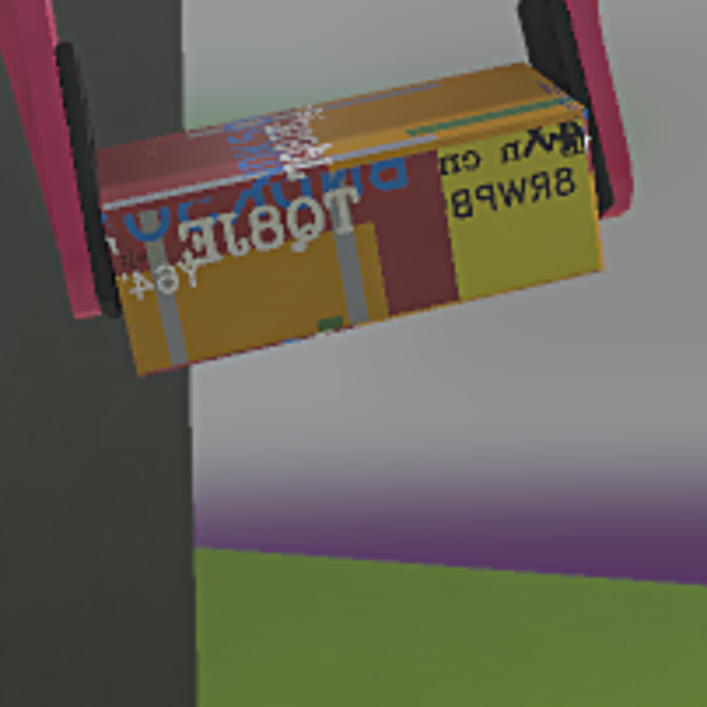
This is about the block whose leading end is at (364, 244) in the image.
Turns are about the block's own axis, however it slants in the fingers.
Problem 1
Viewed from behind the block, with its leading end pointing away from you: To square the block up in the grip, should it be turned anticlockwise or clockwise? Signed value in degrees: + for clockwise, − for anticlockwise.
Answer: -2
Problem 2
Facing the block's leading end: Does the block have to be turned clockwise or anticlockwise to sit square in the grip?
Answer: Clockwise
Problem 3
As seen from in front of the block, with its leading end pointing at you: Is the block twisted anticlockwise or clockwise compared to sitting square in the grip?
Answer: Anticlockwise
